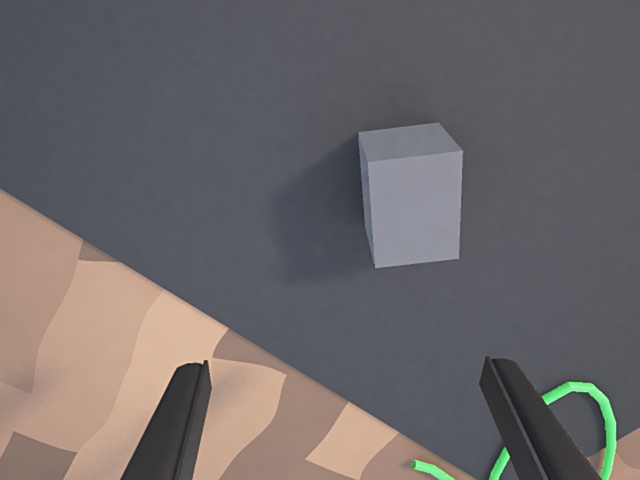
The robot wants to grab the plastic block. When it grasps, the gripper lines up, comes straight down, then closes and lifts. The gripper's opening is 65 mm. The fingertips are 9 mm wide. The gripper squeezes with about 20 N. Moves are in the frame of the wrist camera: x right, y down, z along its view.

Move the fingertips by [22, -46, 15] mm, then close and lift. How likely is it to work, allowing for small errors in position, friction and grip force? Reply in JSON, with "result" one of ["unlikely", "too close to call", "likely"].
{"result": "too close to call"}

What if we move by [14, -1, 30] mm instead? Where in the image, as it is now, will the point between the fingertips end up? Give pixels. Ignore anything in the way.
[388, 339]

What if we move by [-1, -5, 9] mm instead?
[341, 342]
